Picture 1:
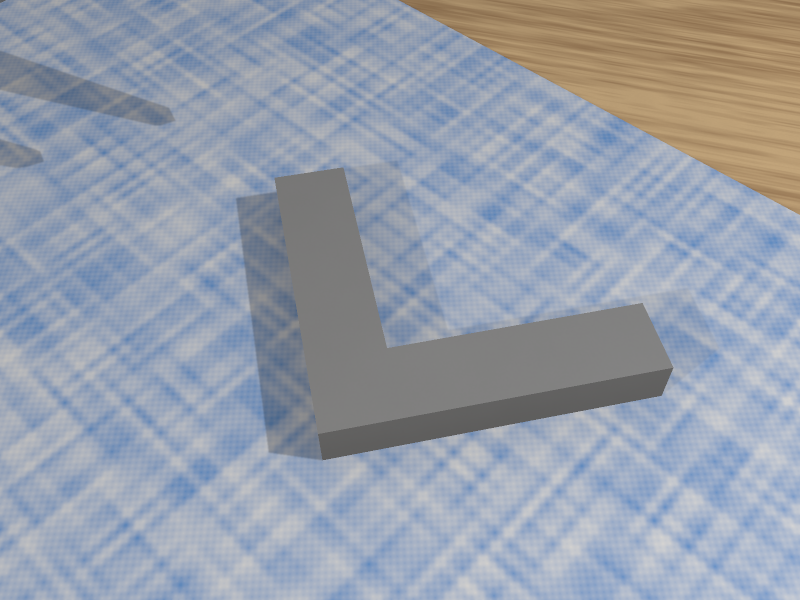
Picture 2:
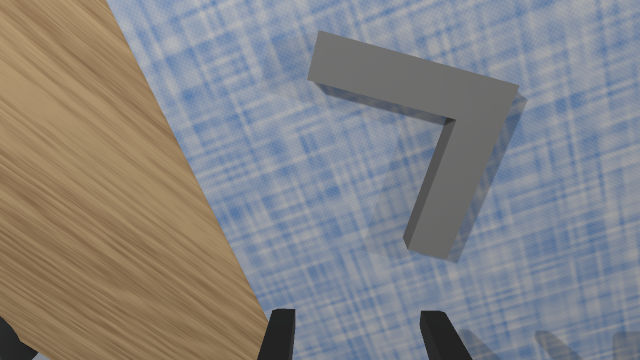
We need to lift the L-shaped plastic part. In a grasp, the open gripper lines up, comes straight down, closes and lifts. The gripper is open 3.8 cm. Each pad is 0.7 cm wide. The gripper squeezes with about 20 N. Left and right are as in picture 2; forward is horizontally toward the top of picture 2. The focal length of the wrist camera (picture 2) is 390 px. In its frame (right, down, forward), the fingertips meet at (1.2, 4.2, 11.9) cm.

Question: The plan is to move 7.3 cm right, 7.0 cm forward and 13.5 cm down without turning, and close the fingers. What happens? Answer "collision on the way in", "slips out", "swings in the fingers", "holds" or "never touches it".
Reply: collision on the way in

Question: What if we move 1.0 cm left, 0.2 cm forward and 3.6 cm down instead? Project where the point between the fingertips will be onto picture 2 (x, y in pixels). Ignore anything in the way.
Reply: (325, 251)

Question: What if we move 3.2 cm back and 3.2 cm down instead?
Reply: (349, 329)

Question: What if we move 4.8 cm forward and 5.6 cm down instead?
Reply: (351, 124)

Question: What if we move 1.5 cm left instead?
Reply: (308, 316)
